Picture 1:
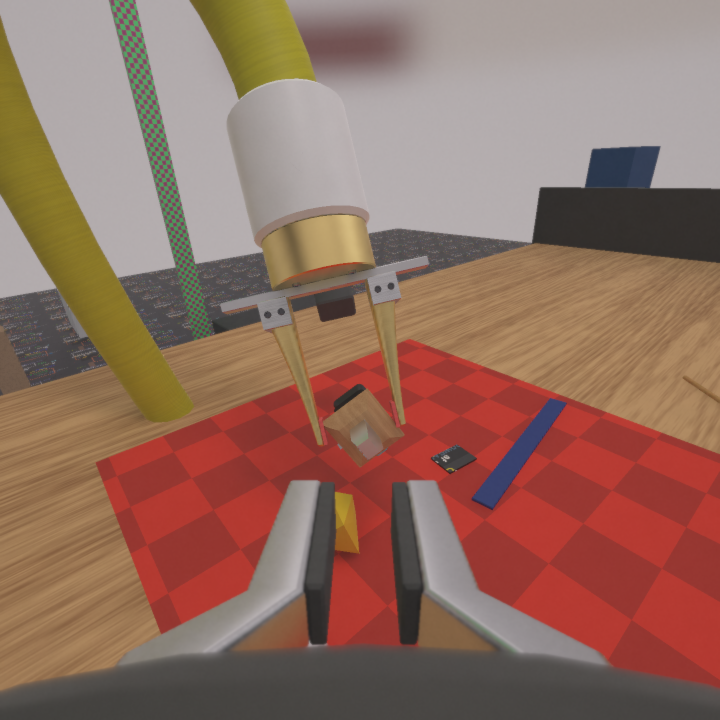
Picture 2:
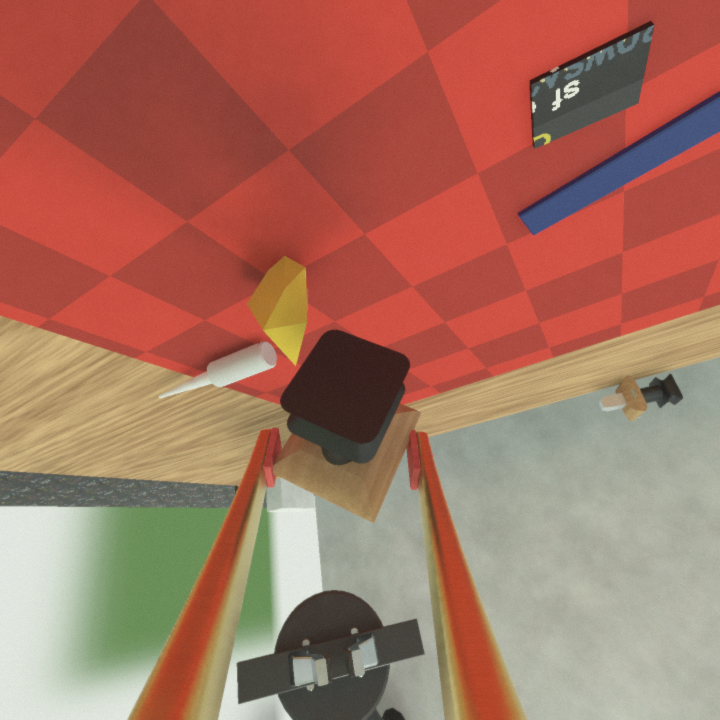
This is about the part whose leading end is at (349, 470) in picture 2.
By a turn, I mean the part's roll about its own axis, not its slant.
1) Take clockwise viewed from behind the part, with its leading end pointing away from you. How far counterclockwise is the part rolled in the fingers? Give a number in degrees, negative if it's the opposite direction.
-24.5
